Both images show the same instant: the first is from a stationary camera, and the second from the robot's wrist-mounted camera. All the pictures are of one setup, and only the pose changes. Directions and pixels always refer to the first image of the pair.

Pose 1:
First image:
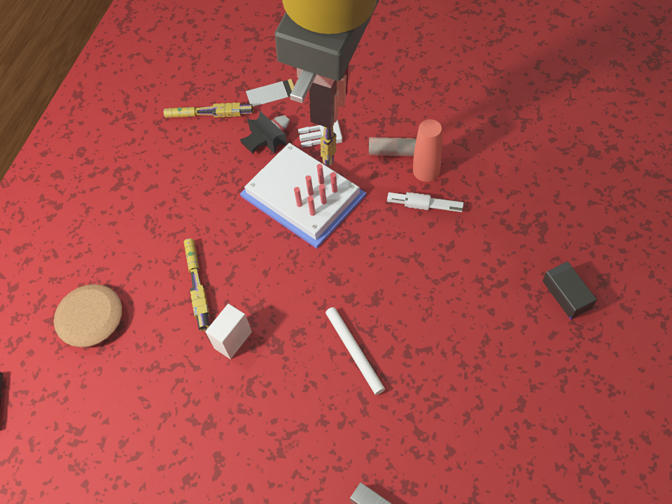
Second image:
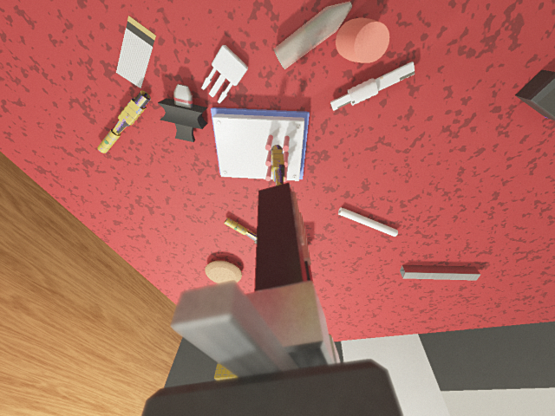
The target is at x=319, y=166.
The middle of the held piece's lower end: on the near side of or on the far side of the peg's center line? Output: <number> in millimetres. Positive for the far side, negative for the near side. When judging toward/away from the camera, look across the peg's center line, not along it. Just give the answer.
-3.9

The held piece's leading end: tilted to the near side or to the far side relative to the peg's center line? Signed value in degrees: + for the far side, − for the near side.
6
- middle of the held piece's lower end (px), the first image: x=328, y=160
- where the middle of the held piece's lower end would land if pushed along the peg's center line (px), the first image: x=329, y=168
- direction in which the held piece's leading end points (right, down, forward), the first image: [-0.01, 0.41, 0.91]

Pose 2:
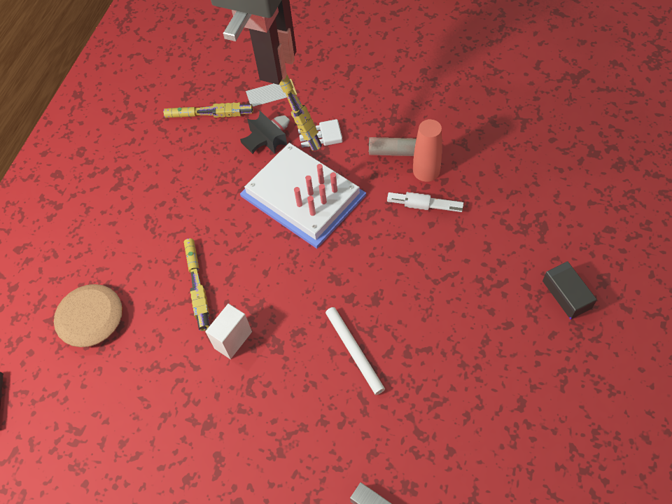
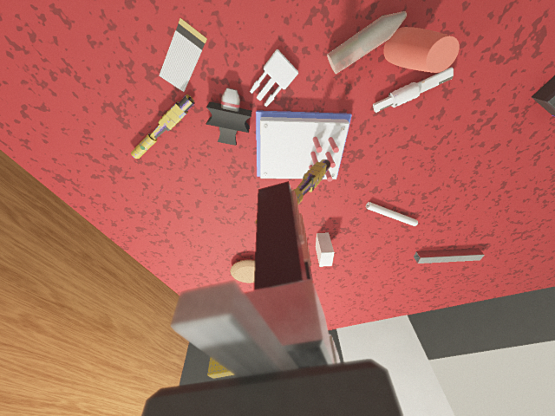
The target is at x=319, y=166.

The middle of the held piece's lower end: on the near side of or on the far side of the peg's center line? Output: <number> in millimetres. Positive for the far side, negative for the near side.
0.1

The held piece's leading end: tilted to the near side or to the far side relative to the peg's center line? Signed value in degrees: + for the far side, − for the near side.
-26
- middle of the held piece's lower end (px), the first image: x=317, y=147
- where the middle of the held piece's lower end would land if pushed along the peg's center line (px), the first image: x=319, y=166
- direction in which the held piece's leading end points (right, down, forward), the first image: [0.39, 0.74, 0.54]

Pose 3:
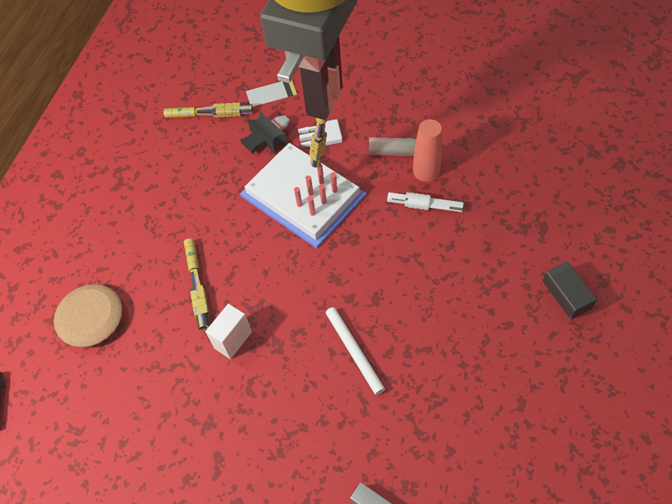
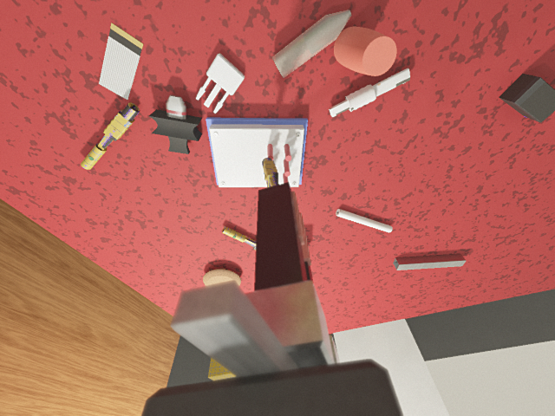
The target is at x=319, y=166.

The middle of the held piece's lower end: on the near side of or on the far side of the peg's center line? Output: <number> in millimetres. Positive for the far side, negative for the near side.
0.6

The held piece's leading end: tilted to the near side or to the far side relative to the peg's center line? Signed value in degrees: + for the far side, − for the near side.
-1
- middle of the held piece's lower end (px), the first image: x=315, y=163
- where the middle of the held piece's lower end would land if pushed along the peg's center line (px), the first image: x=315, y=166
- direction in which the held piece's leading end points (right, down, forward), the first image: [-0.11, 0.52, 0.84]

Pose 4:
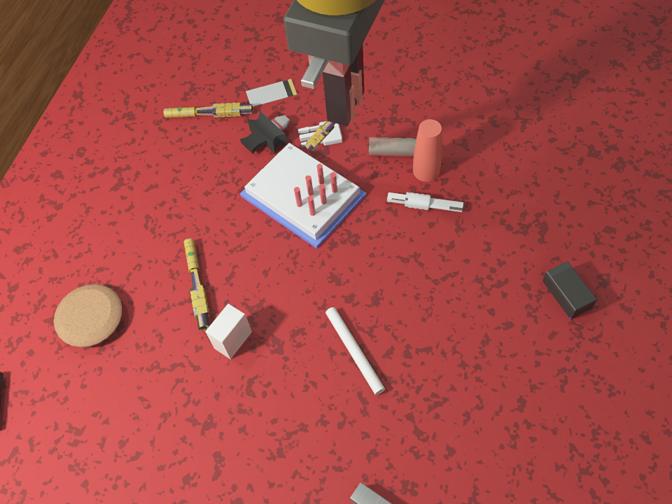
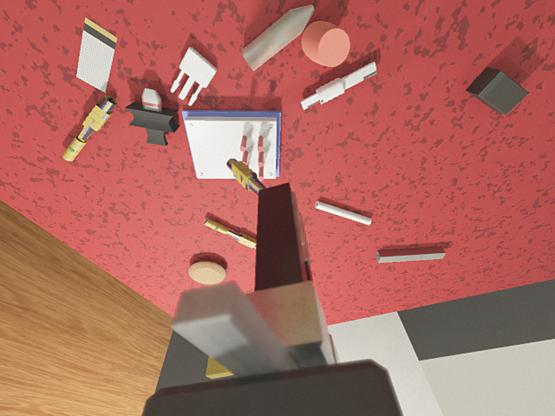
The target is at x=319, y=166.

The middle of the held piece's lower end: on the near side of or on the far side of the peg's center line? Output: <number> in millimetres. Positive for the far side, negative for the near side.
4.5

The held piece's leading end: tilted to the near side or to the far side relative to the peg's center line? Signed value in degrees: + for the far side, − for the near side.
17
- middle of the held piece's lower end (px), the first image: x=310, y=145
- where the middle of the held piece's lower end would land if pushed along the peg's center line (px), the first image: x=313, y=163
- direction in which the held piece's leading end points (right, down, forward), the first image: [-0.38, 0.25, 0.89]
